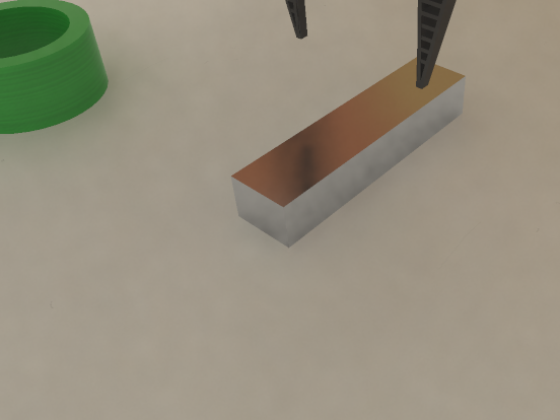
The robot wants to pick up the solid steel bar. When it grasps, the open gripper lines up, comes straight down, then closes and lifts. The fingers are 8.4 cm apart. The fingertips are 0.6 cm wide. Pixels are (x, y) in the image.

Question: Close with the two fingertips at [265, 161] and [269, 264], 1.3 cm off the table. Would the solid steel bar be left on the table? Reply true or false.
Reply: true
